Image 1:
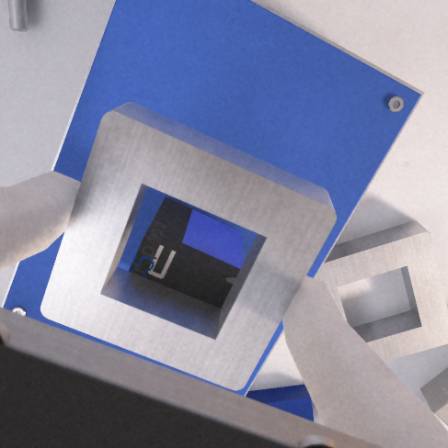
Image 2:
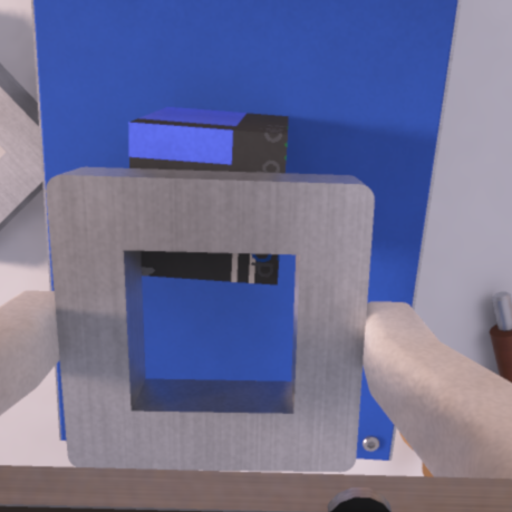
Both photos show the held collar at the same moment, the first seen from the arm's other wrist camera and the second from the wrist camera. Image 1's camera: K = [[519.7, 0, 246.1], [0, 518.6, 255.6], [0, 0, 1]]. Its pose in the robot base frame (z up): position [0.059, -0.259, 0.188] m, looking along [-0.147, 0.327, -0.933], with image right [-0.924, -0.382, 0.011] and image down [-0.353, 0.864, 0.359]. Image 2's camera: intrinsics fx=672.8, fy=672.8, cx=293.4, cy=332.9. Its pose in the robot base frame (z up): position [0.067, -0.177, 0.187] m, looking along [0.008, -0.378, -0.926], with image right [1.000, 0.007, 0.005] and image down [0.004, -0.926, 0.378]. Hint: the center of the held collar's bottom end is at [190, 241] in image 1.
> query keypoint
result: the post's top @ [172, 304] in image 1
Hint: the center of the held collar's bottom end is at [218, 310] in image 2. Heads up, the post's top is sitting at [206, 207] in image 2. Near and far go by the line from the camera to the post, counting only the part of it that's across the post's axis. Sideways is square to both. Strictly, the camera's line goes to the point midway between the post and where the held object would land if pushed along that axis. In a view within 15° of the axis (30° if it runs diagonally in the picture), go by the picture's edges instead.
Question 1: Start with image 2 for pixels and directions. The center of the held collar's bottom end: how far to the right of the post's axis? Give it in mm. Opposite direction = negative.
8.2
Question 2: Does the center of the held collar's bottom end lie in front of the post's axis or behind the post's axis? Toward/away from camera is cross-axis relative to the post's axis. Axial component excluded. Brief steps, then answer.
Image 2: leading end at [218, 310], post at [206, 207]
Image 1: leading end at [190, 241], post at [172, 304]
Let g be the gap along the axis, d the offset away from image 2's camera, and s the offset to the right in image 2
s ≈ 8.2 mm
In image 2 it looks 14.4 mm out along the axis: 0.23 g + 0.96 d - 0.15 s = 14.4
In image 1 it looks -14.8 mm out along the axis: 0.46 g - 0.78 d - 0.42 s = -14.8
Solving: g = 2.1 mm, d = 15.8 mm
So: behind
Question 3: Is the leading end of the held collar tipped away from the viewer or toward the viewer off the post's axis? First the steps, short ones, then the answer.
Leading end at [218, 310]
10 mm back along its center line: [214, 328]
If it were straight, that would be at [212, 331]
The difference has a component of 3.9 px toward the viewer
At about 5.7 px/mm, that's 3.9 / 5.7 = 0.7 mm
Its back end leans asin(0.7 / 10) = 4° that way, so its leading end points away from the viewer
So: away
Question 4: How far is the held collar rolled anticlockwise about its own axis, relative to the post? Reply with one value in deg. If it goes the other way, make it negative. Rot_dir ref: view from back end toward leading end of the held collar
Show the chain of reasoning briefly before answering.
Across its leading end, its midline runs from [80, 307] to [354, 313]
Matched to the post, that would run from [80, 302] to [353, 318]
So it's rolled about 2° anticlockwise
So: 2
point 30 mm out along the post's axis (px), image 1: [153, 374]
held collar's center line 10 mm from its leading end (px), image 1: [183, 259]
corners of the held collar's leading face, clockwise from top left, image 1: [124, 97], [333, 191], [243, 358], [61, 286]
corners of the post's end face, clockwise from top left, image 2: [128, 122], [287, 134], [277, 285], [131, 275]
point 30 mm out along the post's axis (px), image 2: [179, 255]
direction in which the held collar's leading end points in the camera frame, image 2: [-0.03, -0.32, 0.95]
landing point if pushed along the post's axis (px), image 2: [220, 306]
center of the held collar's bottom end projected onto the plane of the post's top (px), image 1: [191, 238]
